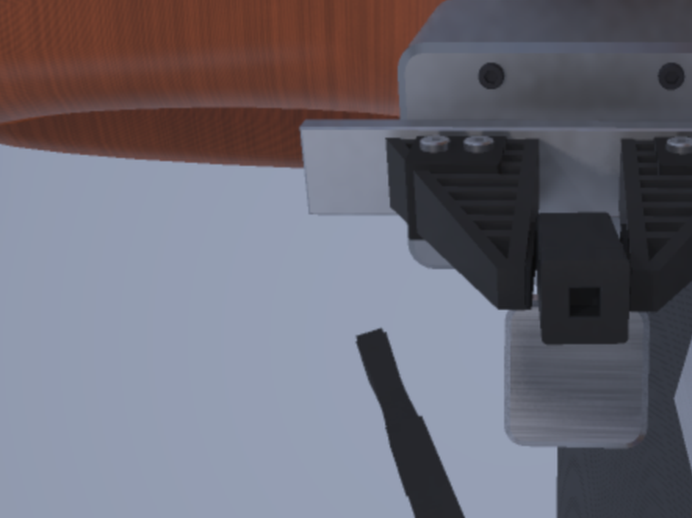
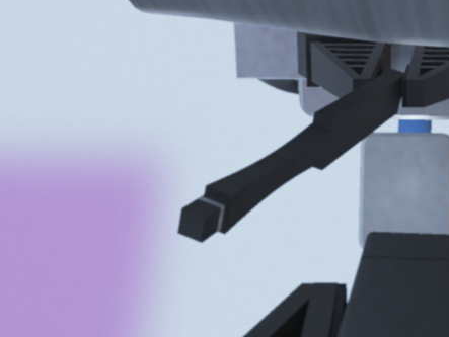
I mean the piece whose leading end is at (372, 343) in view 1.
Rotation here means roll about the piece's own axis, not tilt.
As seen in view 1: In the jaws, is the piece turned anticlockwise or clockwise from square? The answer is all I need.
anticlockwise
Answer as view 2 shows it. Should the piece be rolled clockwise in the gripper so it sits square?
no
